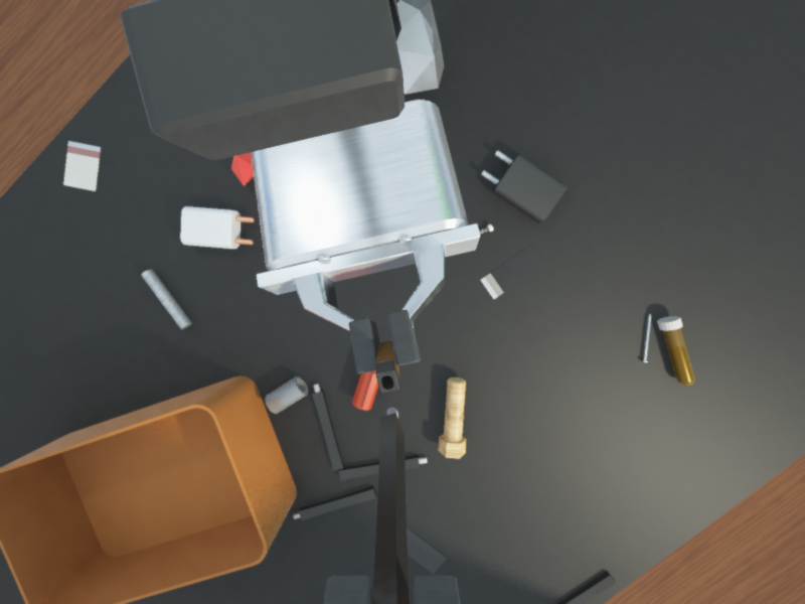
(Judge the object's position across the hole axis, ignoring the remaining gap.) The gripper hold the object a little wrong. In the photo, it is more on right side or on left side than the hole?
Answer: Right side
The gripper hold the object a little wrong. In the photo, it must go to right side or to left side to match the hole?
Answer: Left side
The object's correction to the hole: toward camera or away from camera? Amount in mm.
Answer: Toward camera, 9.6 mm.
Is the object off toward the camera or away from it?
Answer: away
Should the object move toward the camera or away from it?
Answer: toward
